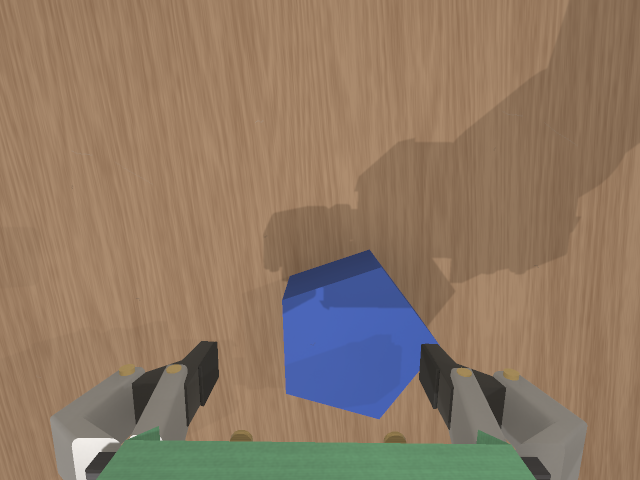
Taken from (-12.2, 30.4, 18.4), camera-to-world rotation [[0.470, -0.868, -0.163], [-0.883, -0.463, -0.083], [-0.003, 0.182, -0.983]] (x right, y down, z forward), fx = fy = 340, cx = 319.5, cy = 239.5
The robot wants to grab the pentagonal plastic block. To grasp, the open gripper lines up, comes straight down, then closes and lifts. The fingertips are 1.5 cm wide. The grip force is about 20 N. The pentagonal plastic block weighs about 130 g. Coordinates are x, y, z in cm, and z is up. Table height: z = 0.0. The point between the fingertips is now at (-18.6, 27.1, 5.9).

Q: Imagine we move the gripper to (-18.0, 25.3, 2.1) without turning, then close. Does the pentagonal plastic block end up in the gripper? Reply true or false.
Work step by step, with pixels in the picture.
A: Open fingertips: (277, 324) and (434, 326)
Their height above the table: 2.1 cm
Way in: clear.
The fingers overlap it by 1.7 cm from their tips.
Width at the pads: 7.1 cm
Once gripped, the pads press on it head-on.
Weight: about 130 g
Center of mass: (350, 329), 0.5 cm horizontally from the middle of where it's gripped
The pads can hold that.
Answer: true

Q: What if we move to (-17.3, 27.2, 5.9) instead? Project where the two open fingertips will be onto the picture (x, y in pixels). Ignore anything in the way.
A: (228, 330) and (432, 333)

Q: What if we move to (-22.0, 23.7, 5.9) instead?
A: (256, 459) and (445, 462)

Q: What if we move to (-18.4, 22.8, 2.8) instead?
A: (317, 359) and (477, 361)

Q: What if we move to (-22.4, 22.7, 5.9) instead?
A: (273, 475) and (461, 477)

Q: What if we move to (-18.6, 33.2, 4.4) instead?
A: (99, 278) and (286, 280)

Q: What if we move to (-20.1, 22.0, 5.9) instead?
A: (313, 441) and (504, 444)

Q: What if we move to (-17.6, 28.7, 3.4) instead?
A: (211, 298) and (385, 300)

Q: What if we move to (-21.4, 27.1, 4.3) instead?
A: (203, 390) and (377, 392)
